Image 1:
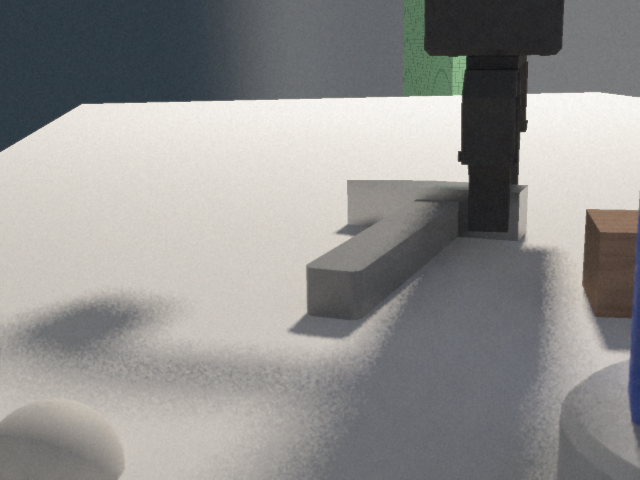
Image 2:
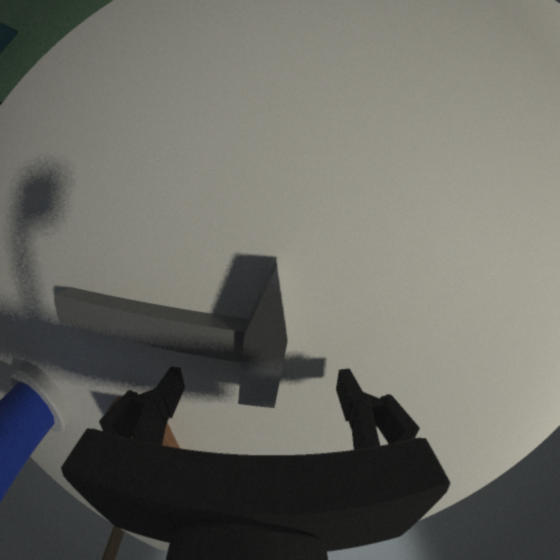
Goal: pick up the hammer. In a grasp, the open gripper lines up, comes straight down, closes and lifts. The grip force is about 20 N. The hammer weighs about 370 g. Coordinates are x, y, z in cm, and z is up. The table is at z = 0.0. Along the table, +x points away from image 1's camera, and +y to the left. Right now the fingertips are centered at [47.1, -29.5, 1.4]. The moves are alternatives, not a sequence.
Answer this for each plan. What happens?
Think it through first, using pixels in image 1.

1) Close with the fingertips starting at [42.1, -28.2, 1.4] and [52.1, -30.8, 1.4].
Open fingertips: [488, 228] and [501, 190]
Their height above the table: 1.4 cm
Way in: clear.
The fingers overlap it by 1.0 cm from their tips.
Width at the pads: 2.6 cm
Once gripped, the pads press on it head-on.
Weight: about 370 g
Center of mass: [444, 211], 2.6 cm horizontally from the middle of where it's gripped
The pads can hold that.
Answer: It's held firmly, and lifts cleanly.

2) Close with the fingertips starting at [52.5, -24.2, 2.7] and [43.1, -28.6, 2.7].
Open fingertips: [384, 167] and [495, 195]
Their height above the table: 2.7 cm
Way in: clear.
Between the pads: nothing. They close 0.3 cm short of it.
Answer: The fingers miss it, and close on air.

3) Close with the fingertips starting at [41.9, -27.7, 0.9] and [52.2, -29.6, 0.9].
Open fingertips: [479, 239] and [480, 199]
Their height above the table: 0.9 cm
Way in: clear.
The fingers overlap it by 1.5 cm from their tips.
Width at the pads: 2.8 cm
Once gripped, the pads press on it head-on.
Weight: about 370 g
Center of mass: [444, 211], 1.8 cm horizontally from the middle of where it's gripped
The pads can hold that.
Answer: It's held firmly, and lifts cleanly.
